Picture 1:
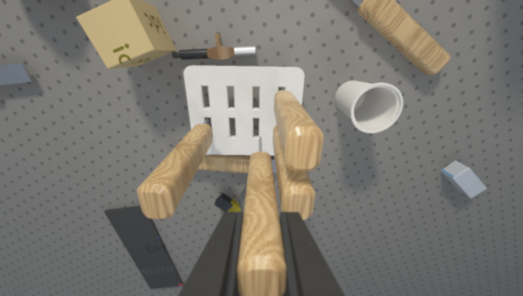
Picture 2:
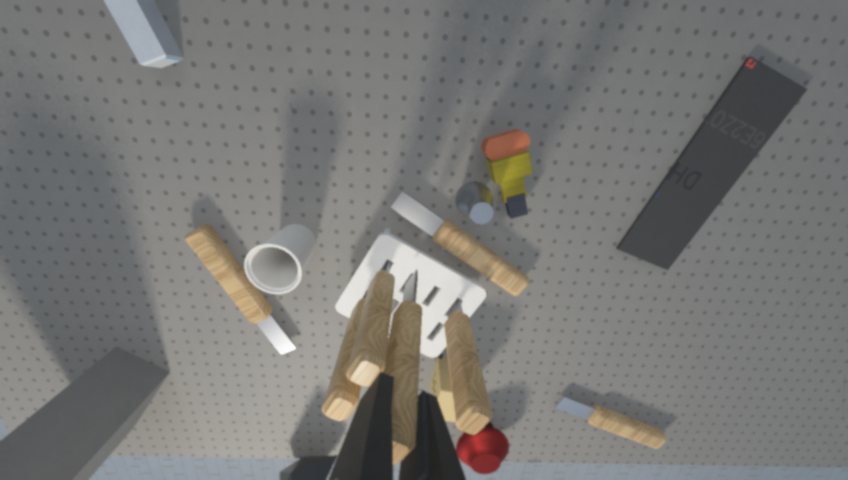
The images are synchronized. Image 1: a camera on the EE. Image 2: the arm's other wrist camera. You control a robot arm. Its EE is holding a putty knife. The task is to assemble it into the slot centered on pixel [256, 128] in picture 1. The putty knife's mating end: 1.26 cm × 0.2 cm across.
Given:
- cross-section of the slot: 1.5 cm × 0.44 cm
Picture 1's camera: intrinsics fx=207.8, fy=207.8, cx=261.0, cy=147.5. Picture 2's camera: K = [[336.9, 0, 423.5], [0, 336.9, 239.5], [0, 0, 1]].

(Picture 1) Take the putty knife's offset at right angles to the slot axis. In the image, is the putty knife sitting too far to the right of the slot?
Yes
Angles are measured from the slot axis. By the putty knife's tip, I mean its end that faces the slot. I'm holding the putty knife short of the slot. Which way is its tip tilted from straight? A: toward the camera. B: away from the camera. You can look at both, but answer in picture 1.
B
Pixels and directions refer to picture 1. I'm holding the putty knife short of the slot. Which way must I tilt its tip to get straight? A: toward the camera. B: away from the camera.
A
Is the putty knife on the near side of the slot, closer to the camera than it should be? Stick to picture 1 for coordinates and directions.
No
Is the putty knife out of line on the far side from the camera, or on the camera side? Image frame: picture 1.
On the far side from the camera, 9 mm.
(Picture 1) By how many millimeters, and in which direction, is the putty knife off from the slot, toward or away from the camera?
9 mm away from the camera
